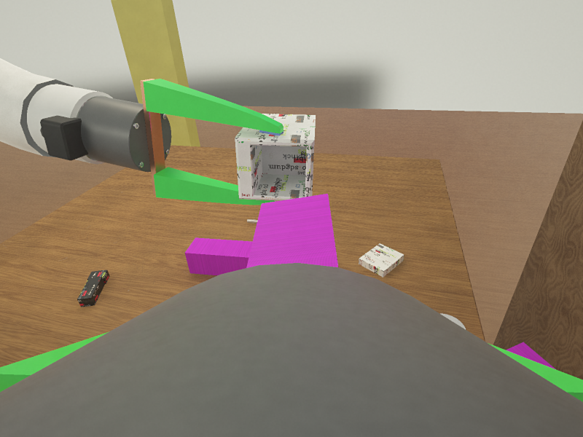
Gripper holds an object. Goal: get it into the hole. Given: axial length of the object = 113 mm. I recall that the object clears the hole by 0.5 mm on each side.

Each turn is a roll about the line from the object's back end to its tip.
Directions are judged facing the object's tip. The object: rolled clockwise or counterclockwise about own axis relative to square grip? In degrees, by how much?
10.9° clockwise
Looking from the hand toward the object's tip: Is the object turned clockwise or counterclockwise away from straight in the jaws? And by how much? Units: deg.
10.9° counterclockwise
